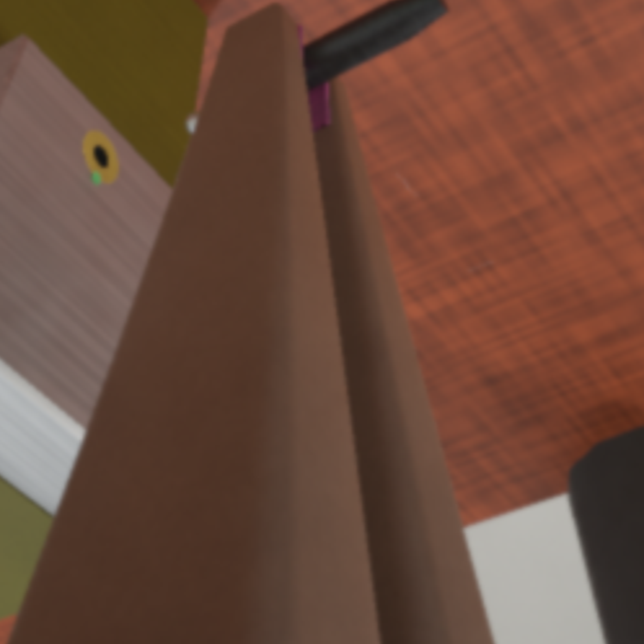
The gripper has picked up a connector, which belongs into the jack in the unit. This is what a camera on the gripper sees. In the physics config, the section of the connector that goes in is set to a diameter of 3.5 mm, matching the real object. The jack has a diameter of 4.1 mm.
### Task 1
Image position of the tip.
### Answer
[191, 127]

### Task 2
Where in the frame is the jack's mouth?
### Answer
[101, 156]

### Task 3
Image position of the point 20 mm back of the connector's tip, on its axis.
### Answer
[295, 73]

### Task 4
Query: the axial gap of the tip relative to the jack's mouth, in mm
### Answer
16.8

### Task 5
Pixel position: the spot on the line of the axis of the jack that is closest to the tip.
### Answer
[183, 115]

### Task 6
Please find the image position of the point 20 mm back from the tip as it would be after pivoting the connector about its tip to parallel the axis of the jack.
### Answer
[295, 75]

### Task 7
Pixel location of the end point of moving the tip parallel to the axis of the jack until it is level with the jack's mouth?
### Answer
[109, 167]

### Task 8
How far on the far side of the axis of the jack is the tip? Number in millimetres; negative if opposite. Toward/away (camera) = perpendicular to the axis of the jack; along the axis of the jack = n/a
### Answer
0.9

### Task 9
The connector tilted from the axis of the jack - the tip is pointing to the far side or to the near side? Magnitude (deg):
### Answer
1 degree to the near side

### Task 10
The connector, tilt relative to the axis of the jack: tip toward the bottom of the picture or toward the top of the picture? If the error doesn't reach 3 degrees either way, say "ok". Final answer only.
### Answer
ok

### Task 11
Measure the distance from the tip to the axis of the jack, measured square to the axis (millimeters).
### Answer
2.4
